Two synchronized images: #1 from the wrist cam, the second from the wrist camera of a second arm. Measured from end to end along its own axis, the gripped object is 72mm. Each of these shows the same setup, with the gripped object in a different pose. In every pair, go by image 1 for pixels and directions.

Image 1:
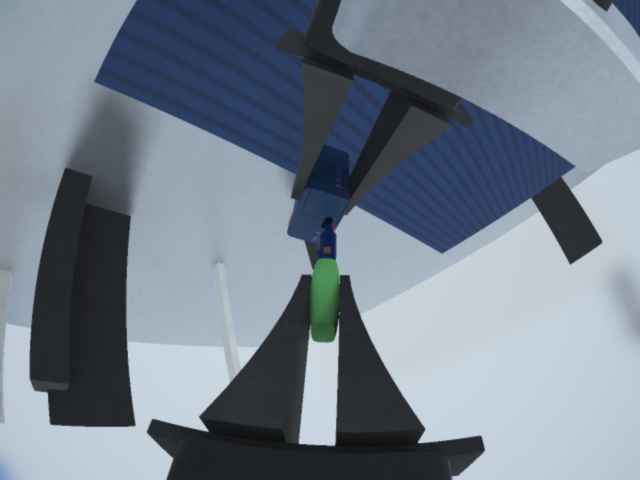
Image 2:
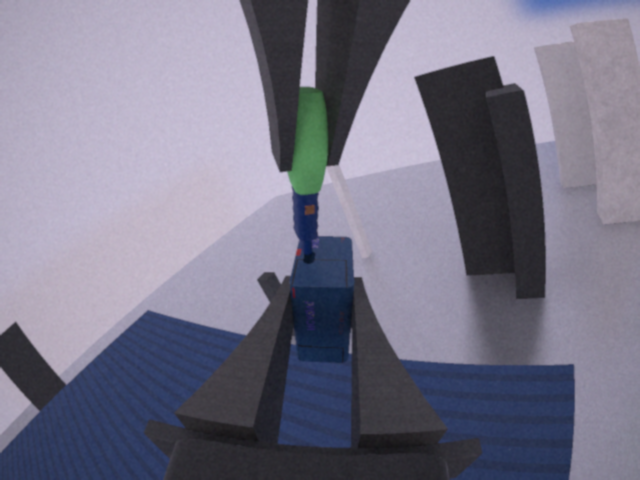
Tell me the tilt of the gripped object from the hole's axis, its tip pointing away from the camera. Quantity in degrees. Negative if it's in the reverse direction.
6
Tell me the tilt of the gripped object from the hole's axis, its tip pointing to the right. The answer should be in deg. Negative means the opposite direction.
0
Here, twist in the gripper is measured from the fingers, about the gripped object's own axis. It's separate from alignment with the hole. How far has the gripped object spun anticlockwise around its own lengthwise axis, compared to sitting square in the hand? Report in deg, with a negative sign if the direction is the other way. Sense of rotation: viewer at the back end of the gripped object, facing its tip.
0
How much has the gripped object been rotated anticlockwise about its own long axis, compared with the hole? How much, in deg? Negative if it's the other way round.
22
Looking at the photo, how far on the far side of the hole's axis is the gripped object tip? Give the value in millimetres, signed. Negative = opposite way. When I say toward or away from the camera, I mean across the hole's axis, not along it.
0.4
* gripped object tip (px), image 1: (329, 229)
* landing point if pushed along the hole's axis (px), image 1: (329, 223)

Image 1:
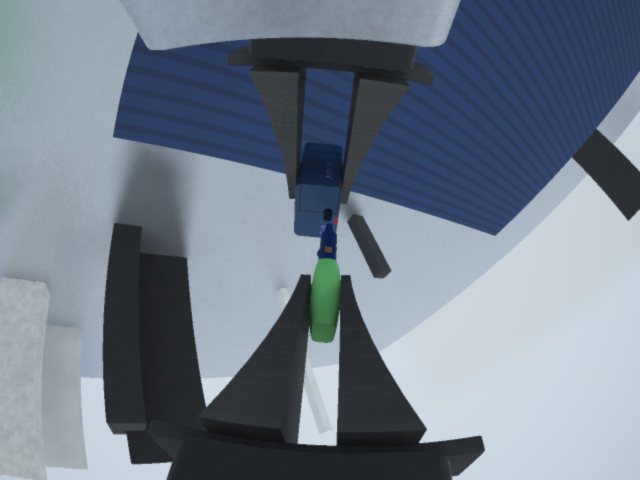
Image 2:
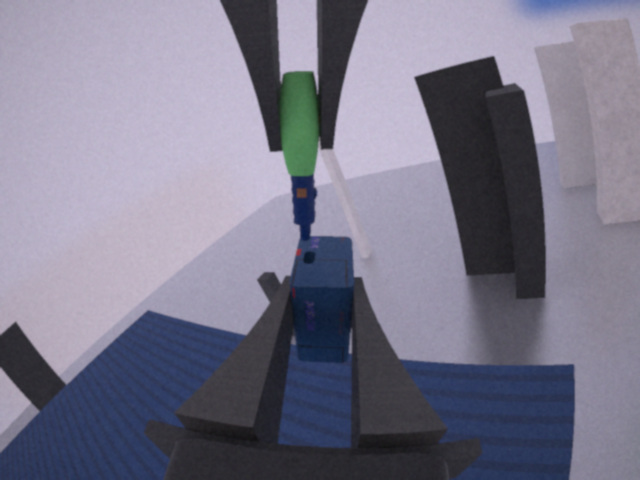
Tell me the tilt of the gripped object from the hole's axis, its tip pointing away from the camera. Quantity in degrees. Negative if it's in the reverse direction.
5
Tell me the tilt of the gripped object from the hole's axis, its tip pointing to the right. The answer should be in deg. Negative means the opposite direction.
0
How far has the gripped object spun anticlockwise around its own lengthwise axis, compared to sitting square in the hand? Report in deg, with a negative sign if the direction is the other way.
-6
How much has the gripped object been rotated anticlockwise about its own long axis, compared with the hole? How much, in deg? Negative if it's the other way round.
1
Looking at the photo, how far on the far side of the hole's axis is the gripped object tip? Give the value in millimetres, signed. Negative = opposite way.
1.6
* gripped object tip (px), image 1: (329, 229)
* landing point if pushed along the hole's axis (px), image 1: (329, 217)
